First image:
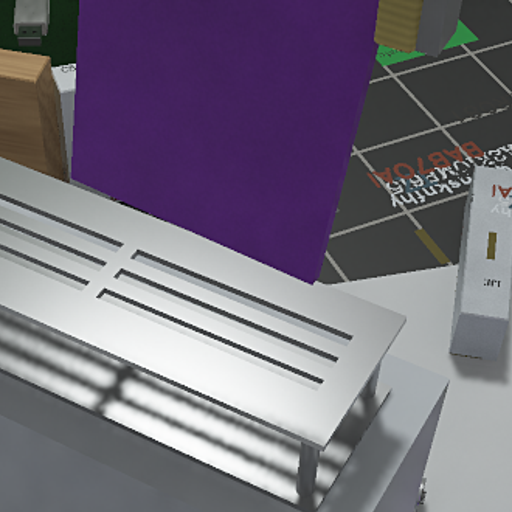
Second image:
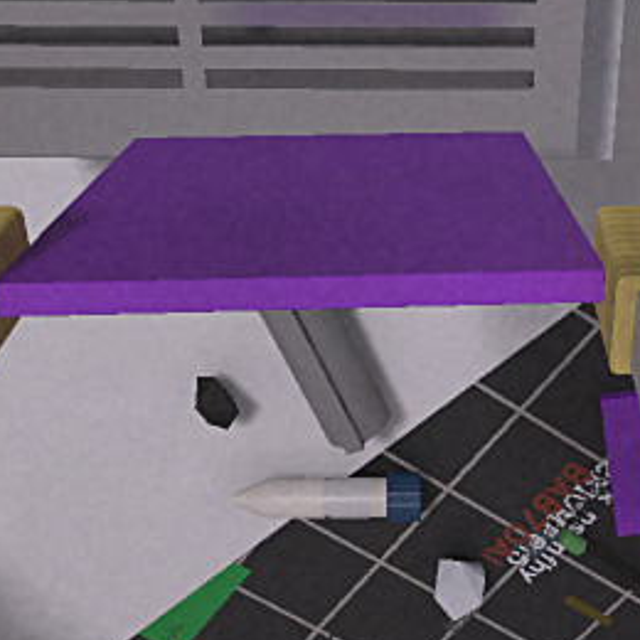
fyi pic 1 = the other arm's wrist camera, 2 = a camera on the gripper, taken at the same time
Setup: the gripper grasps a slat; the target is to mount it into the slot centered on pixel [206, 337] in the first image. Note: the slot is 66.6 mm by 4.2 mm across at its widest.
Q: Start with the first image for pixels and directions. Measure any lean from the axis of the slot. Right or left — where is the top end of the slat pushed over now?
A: It is pushed over to the right.
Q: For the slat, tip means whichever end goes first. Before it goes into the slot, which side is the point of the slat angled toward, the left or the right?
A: It's angled toward the left.
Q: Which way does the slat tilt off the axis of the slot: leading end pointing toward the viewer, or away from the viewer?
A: toward
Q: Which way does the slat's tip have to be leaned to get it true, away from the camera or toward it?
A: Away
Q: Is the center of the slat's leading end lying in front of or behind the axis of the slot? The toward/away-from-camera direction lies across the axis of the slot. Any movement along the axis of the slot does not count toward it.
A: behind
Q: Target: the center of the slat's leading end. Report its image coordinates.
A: (191, 227)
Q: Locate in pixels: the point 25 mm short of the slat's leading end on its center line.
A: (205, 134)
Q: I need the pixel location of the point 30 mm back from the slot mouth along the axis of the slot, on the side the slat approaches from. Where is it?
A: (207, 252)
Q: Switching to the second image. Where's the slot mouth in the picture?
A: (369, 79)
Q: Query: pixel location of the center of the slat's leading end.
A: (331, 145)
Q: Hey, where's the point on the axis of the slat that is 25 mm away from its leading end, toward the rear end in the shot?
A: (324, 182)
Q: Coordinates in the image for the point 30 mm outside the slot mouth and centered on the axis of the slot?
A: (359, 132)
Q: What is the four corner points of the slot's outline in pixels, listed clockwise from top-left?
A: (204, 68), (534, 70), (533, 90), (206, 88)
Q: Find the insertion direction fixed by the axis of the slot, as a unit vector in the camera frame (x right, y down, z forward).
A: [0.00, -0.43, 0.90]
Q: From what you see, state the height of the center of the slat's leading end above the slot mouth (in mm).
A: 36.2
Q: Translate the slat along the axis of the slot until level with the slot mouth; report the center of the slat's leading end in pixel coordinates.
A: (347, 79)
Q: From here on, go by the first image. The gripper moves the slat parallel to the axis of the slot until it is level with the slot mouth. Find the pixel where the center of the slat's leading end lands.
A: (191, 331)
